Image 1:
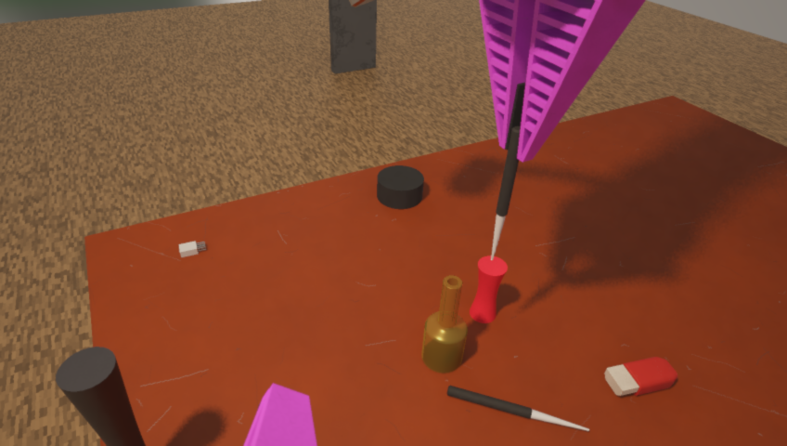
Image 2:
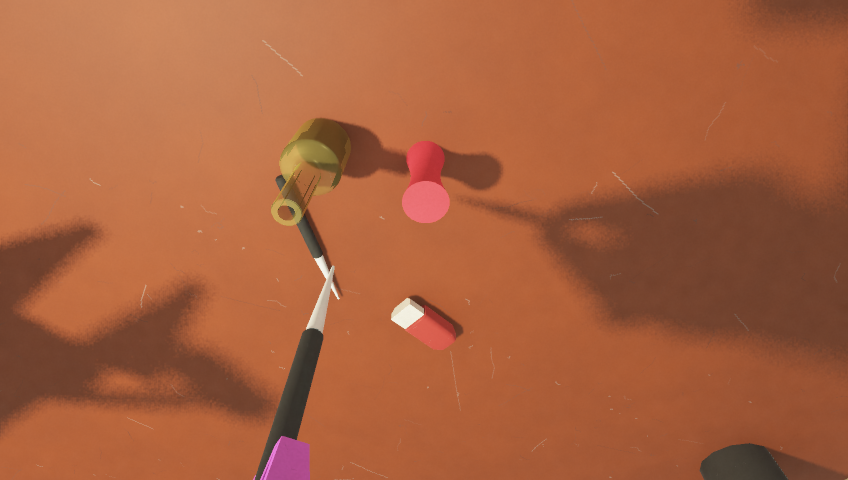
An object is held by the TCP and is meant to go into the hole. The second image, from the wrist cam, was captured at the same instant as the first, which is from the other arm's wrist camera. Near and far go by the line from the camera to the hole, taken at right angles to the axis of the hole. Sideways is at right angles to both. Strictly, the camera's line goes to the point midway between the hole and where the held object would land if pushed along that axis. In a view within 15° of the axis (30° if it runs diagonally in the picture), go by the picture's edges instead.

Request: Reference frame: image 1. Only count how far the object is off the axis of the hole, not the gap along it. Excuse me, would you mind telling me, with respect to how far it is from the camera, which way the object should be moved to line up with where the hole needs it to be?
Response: Nearer the camera

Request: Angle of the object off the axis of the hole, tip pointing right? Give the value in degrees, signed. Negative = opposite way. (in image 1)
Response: 0
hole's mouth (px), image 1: (452, 281)
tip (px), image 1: (491, 259)
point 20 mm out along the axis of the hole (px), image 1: (456, 258)
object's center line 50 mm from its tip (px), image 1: (505, 195)
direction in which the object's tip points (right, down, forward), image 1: [-0.04, 0.79, 0.61]
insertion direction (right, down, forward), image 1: [-0.04, 0.79, 0.61]
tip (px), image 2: (333, 266)
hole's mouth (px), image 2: (286, 213)
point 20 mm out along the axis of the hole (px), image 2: (271, 240)
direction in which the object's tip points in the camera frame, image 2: [0.00, -0.55, 0.84]
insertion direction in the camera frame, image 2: [0.00, -0.55, 0.84]
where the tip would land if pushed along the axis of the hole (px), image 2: (338, 248)
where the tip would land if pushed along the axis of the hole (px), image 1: (488, 274)
